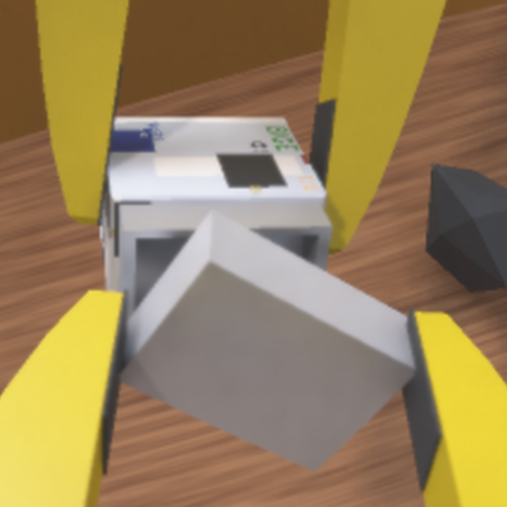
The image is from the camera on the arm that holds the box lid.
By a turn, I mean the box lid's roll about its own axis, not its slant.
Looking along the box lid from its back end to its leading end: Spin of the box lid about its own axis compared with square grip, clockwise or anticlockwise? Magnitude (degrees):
28.5° clockwise
